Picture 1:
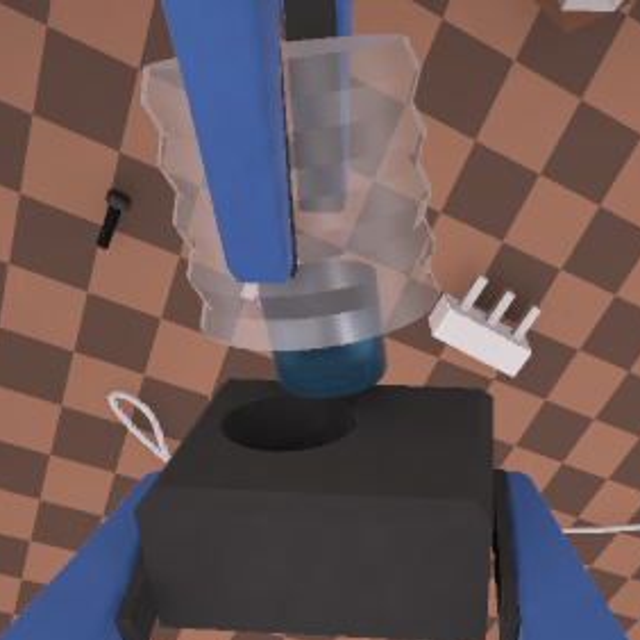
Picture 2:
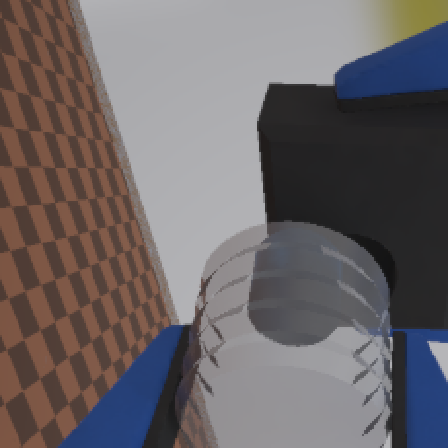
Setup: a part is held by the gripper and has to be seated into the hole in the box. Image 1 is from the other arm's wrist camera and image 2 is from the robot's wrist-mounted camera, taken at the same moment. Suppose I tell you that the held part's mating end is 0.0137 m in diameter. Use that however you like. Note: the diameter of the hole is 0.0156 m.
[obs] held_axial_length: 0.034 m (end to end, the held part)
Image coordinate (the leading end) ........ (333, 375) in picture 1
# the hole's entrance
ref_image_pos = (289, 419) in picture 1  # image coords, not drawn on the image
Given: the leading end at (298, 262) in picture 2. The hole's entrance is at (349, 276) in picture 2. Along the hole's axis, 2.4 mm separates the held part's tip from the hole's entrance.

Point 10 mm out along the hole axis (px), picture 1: (281, 336)
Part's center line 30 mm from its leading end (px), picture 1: (285, 100)
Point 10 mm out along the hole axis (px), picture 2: (347, 313)
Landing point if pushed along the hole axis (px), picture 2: (300, 253)
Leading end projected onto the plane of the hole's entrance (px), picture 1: (334, 393)
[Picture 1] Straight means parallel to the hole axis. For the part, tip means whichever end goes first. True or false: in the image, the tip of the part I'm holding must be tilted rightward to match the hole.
False
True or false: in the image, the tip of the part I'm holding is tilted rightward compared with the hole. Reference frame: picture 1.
True
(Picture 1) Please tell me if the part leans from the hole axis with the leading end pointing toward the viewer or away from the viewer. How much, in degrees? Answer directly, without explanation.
0°
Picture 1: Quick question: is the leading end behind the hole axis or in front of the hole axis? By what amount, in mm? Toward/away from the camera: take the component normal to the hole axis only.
Behind, 7.0 mm
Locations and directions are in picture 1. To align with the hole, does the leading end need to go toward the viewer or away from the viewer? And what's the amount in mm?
Toward, 7.0 mm
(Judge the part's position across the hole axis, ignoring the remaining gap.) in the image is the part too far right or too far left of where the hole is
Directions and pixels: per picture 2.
too far left
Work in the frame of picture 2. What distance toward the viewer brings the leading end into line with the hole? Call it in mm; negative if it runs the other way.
-3.1
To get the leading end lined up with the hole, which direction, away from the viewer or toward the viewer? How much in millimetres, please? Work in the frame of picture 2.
Away, 3.1 mm
